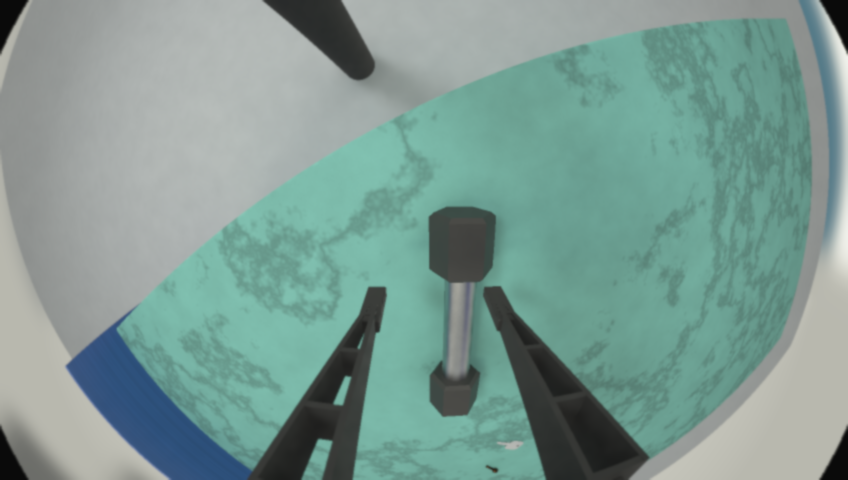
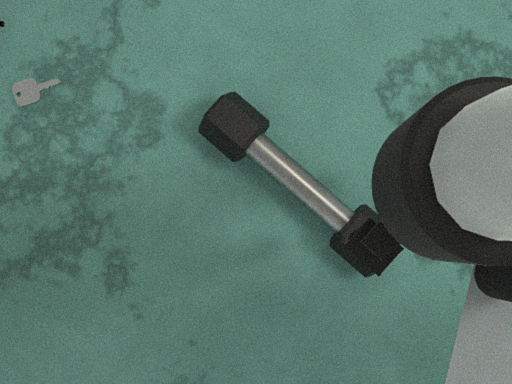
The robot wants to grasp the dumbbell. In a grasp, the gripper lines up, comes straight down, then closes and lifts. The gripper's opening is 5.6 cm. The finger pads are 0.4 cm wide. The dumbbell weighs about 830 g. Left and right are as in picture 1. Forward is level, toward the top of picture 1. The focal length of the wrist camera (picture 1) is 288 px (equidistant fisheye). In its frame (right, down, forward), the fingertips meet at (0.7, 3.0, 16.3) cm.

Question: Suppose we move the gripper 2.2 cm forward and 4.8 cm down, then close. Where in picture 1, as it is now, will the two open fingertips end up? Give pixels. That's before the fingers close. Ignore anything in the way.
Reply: (392, 231) and (471, 231)

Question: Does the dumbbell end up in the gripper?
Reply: No.
